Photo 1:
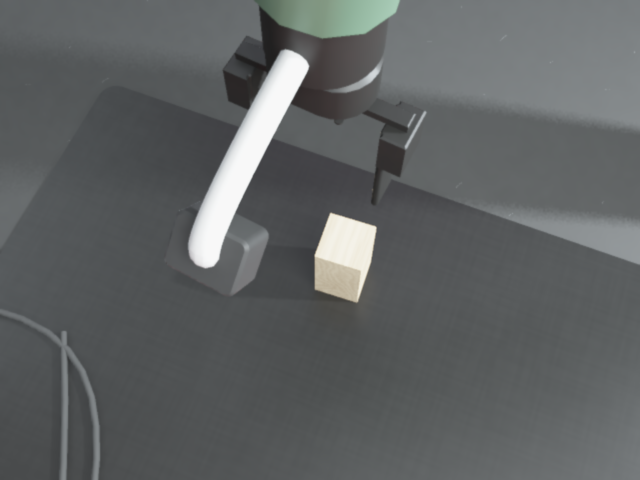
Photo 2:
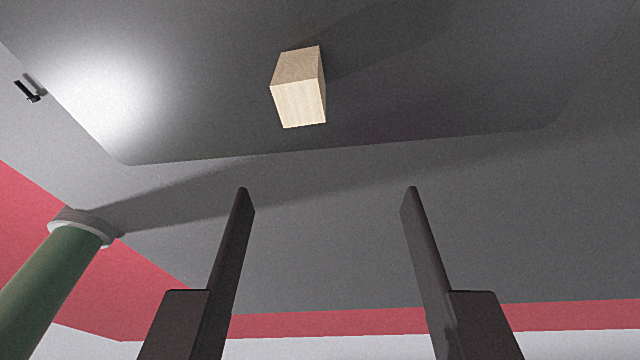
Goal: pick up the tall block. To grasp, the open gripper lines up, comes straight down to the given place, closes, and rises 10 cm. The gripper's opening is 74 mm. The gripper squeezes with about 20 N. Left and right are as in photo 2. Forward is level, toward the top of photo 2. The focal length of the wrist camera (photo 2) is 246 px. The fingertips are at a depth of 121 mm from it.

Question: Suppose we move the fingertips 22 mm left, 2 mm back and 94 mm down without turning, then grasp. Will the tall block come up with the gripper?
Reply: Yes.
